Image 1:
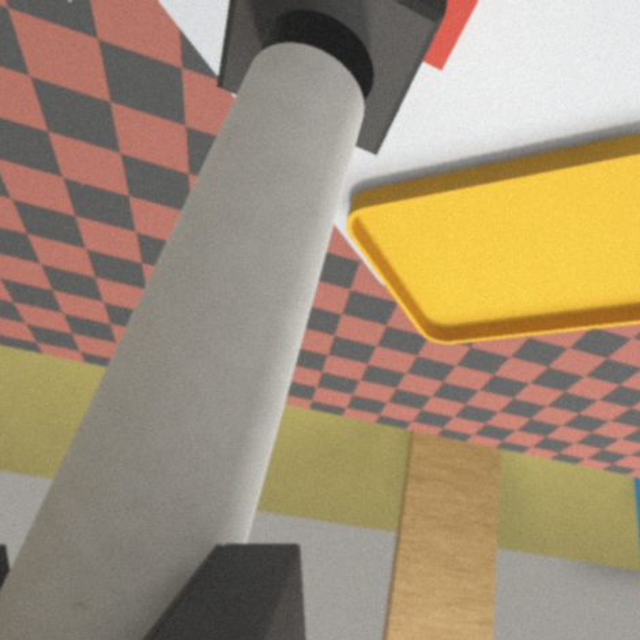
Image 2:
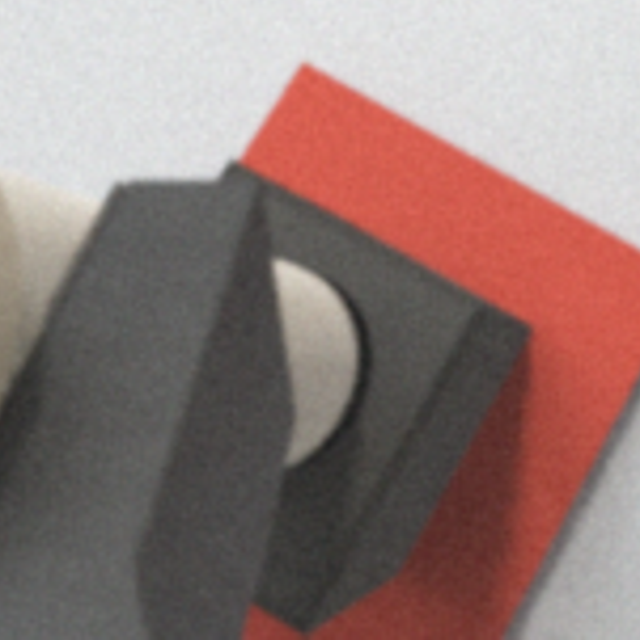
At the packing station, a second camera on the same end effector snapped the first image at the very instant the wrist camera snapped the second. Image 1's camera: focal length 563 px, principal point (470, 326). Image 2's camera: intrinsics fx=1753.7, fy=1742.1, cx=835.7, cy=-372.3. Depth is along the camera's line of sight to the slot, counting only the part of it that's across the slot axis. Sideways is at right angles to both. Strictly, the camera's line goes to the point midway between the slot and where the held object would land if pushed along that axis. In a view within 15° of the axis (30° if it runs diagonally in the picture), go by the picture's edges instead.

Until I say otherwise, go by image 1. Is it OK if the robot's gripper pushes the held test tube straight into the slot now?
Yes. It's lined up and straight, so guide it straight in.
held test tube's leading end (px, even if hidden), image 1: (308, 94)
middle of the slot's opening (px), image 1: (318, 65)
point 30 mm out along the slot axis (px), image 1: (281, 167)
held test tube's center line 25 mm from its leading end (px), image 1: (275, 184)
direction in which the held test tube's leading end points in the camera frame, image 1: [0.07, -0.84, 0.54]
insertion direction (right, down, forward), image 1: [0.07, -0.84, 0.54]
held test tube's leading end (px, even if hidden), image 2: (255, 367)
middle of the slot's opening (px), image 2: (273, 369)
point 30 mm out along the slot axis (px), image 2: (211, 365)
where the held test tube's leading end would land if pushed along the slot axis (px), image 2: (273, 368)
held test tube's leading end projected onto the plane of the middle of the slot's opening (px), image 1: (318, 66)
